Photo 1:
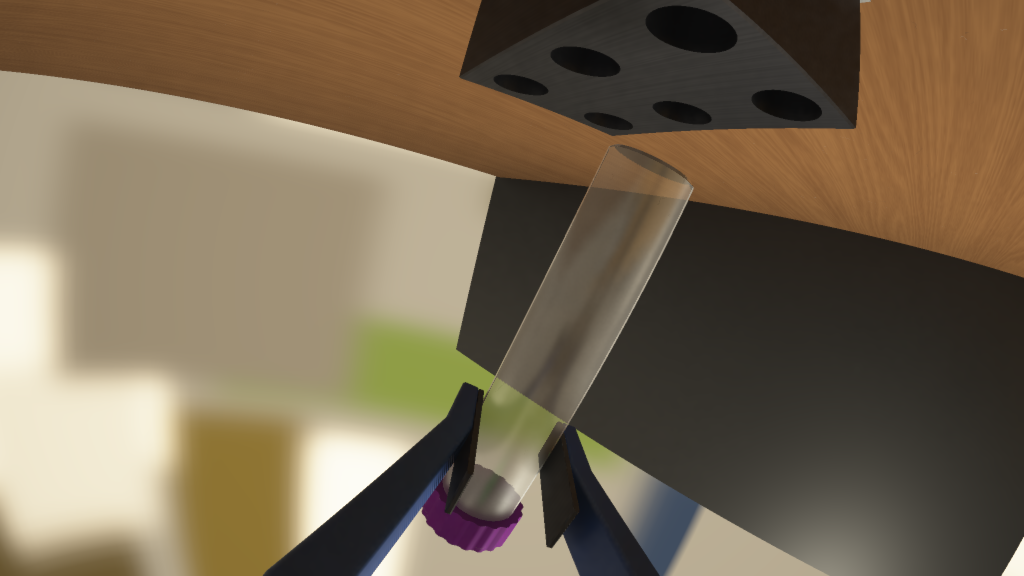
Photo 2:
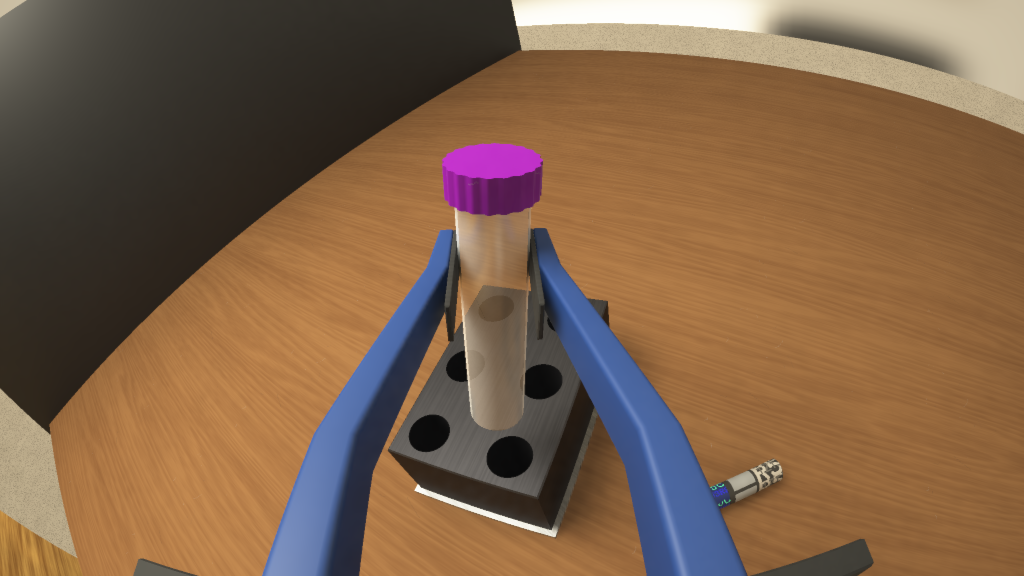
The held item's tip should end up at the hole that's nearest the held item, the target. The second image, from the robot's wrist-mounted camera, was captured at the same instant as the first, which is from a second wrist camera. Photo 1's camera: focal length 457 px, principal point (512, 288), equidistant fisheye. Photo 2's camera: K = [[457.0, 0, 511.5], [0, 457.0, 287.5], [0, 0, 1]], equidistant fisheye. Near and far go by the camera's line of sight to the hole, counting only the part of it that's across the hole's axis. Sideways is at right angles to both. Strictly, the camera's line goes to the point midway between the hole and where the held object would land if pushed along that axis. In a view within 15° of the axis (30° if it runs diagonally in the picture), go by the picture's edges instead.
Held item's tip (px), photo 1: (652, 164)
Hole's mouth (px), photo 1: (691, 30)
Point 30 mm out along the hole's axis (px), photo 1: (671, 139)
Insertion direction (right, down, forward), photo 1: [0.23, -0.96, -0.13]
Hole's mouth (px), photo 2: (509, 456)
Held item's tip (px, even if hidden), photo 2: (497, 410)
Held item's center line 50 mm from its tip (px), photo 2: (495, 324)
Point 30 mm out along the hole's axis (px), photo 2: (496, 427)
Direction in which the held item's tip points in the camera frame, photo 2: [-0.01, 0.80, 0.60]
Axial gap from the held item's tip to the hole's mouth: 36.2 mm
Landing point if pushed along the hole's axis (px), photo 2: (513, 447)
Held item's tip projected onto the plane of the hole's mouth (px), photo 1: (677, 34)
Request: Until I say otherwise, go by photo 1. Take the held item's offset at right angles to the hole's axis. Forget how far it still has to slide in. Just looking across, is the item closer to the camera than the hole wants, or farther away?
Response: farther away
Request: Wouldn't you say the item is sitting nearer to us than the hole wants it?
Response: No
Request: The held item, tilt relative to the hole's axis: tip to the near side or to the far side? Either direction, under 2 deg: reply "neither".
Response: neither
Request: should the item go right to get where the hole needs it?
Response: yes
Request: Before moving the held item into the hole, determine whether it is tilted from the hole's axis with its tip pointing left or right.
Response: Right
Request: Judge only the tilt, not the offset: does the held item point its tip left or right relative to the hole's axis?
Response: Right
